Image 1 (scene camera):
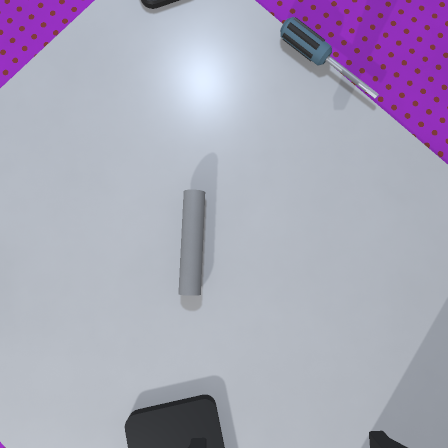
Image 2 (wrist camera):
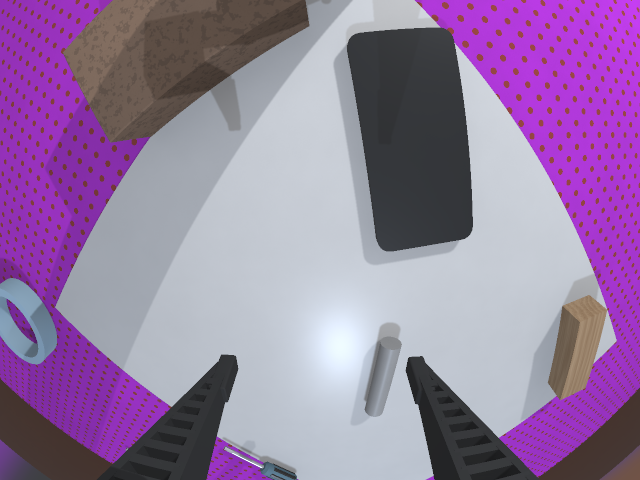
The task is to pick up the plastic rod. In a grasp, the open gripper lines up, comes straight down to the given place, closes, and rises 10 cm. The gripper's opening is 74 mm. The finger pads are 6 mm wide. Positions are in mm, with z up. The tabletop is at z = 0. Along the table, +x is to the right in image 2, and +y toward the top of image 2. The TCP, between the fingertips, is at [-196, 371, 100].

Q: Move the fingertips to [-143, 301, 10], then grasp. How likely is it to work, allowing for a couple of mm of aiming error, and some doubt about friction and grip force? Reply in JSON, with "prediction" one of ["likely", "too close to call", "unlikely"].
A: {"prediction": "too close to call"}

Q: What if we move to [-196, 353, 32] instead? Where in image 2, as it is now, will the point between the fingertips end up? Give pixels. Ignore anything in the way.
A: [322, 315]

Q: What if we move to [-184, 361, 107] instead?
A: [349, 393]

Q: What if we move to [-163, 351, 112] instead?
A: [397, 414]

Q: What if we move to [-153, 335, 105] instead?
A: [409, 422]
